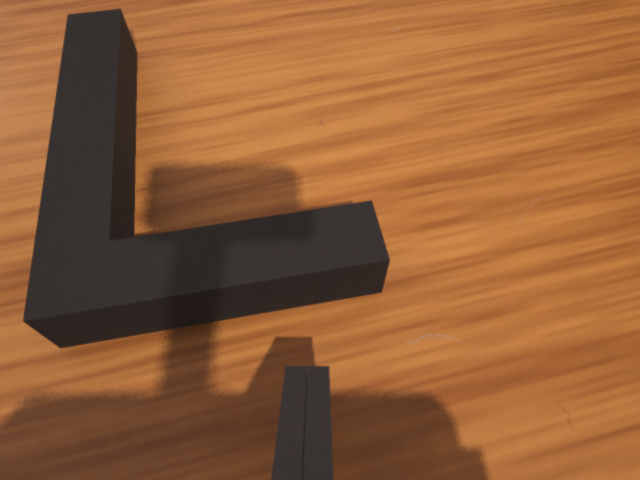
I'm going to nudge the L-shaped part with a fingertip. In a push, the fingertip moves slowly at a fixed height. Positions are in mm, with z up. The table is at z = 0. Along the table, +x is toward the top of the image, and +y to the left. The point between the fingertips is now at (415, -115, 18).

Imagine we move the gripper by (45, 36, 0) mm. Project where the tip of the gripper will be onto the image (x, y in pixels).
(196, 248)

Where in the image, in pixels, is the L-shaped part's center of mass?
(147, 190)

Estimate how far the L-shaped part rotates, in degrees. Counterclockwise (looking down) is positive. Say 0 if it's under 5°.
0

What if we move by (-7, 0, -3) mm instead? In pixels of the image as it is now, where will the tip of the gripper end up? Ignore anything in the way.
(307, 423)
